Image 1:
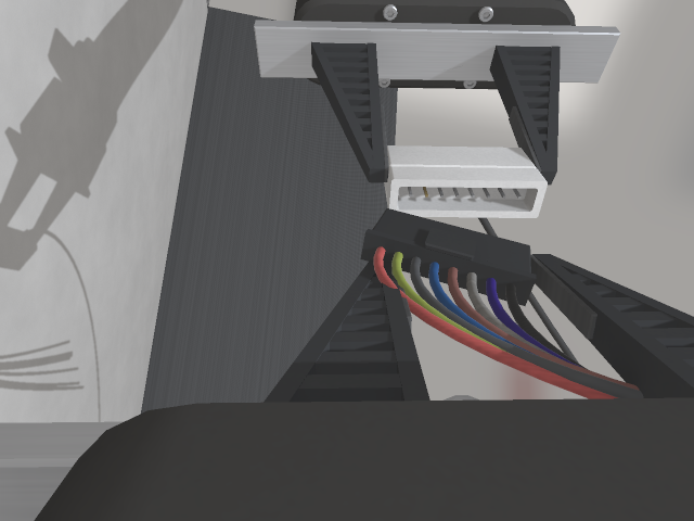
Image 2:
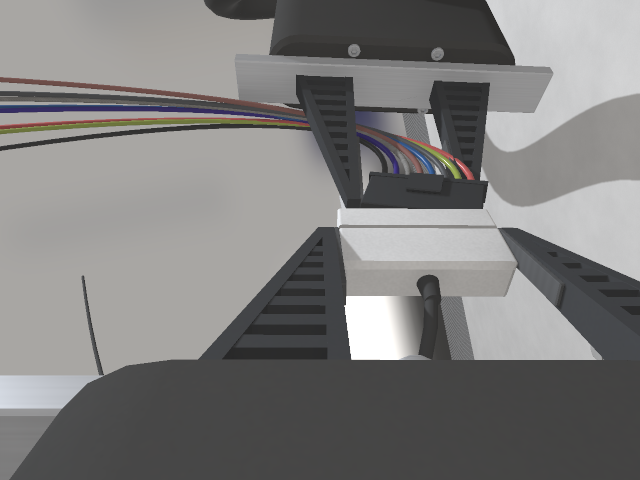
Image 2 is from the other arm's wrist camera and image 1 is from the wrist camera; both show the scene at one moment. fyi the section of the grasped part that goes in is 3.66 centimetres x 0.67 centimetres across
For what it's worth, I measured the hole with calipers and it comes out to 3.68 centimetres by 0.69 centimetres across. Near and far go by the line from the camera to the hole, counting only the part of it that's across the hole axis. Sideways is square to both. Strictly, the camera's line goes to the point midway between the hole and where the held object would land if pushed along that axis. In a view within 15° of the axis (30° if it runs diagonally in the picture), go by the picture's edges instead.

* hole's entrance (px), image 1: (466, 199)
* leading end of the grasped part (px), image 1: (453, 237)
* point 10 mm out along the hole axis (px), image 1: (474, 218)
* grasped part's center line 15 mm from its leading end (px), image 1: (445, 264)
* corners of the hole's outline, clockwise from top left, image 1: (399, 186), (538, 188), (532, 211), (396, 209)
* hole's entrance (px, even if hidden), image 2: (410, 225)
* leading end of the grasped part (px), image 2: (418, 216)
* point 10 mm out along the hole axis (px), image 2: (404, 206)
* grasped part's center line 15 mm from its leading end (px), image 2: (425, 188)
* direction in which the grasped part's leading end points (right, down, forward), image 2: [-0.31, 0.66, -0.68]
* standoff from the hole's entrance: 12 mm
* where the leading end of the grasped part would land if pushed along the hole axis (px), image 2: (425, 239)
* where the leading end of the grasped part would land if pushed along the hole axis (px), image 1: (445, 214)

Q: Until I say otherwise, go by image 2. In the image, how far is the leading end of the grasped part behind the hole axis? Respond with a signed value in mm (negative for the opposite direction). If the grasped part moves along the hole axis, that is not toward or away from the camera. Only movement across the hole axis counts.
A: 6

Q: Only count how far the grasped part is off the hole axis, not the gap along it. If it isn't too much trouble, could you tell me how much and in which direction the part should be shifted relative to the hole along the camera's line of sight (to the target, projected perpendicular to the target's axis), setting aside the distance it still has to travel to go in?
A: 6 mm toward the camera

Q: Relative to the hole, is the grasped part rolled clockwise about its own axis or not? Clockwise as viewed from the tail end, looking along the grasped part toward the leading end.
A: yes

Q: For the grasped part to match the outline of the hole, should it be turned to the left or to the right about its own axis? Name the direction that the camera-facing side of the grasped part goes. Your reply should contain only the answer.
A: right

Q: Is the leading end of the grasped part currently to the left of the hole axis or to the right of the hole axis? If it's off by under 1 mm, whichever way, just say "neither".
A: right

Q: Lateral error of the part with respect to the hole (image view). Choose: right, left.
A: Right

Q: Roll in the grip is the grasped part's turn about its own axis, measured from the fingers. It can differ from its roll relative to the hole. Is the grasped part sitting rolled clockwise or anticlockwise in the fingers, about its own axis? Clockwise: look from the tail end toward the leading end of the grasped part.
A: clockwise

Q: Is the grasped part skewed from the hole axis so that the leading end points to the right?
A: no

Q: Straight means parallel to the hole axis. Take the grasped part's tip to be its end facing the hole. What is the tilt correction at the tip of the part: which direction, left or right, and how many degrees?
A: Right, 19.7°

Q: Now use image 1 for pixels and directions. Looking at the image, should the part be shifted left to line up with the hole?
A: No

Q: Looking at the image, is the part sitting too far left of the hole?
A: Yes
